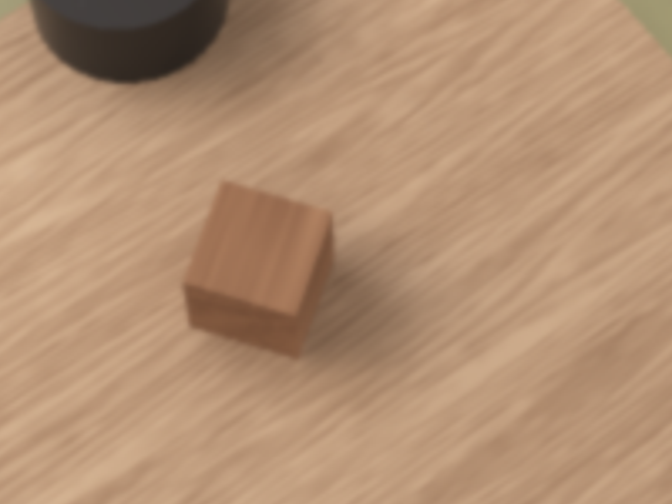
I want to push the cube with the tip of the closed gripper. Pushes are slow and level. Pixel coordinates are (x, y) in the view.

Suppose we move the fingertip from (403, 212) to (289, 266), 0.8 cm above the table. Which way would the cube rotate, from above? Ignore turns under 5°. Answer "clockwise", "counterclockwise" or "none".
none
